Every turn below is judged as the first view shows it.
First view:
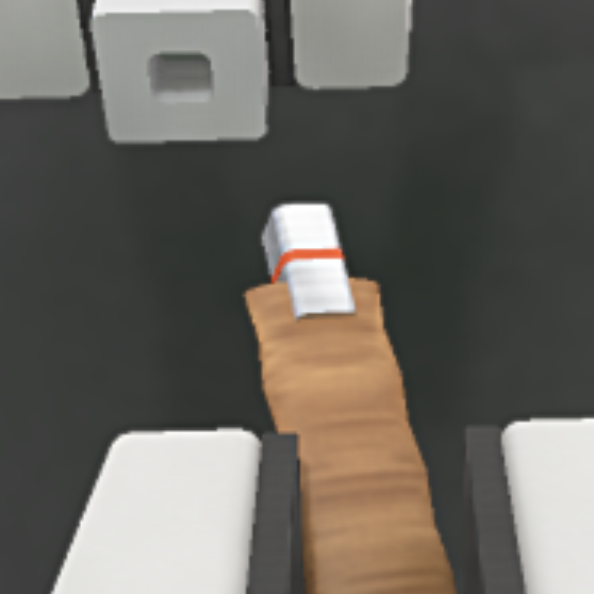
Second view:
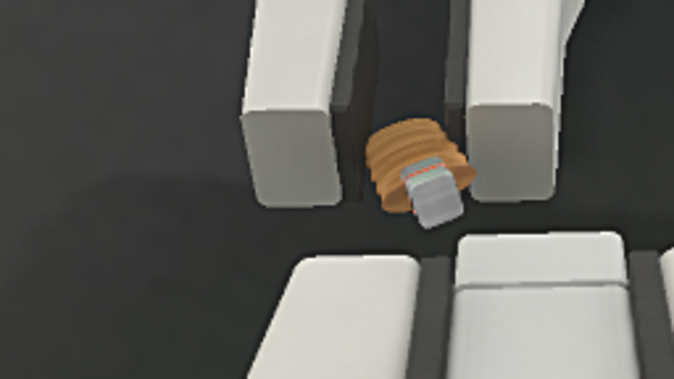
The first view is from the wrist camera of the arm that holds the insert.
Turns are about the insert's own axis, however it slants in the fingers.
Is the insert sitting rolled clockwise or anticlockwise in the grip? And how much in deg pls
Clockwise, 17°
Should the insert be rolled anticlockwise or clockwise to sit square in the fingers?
Anticlockwise
